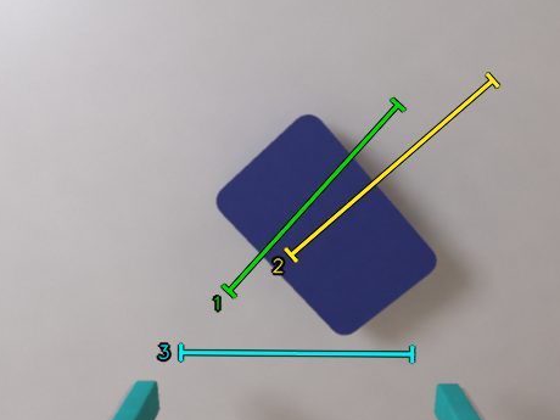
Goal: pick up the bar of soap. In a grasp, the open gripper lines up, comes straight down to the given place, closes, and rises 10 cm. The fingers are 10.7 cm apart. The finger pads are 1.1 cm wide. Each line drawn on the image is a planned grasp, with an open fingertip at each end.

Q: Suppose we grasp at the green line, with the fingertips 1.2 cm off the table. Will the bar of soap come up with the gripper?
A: Yes.
